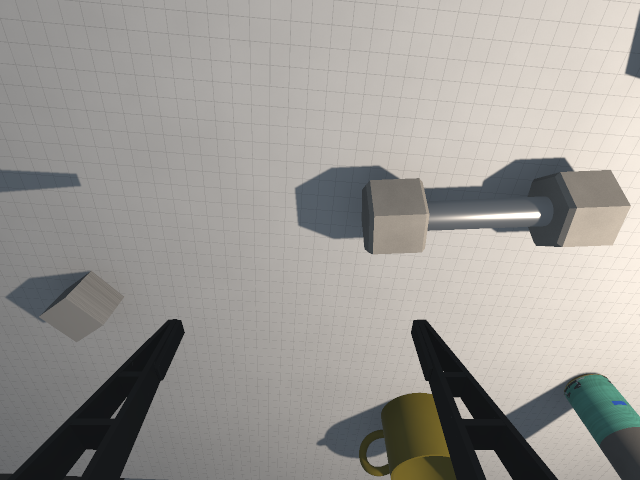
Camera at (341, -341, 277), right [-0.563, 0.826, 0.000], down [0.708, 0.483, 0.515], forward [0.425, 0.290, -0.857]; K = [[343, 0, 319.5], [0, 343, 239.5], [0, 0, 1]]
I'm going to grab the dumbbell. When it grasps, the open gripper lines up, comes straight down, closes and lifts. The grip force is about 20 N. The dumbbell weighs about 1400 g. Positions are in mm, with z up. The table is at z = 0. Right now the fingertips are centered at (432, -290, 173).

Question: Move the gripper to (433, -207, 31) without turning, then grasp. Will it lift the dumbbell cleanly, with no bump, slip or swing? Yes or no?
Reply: No
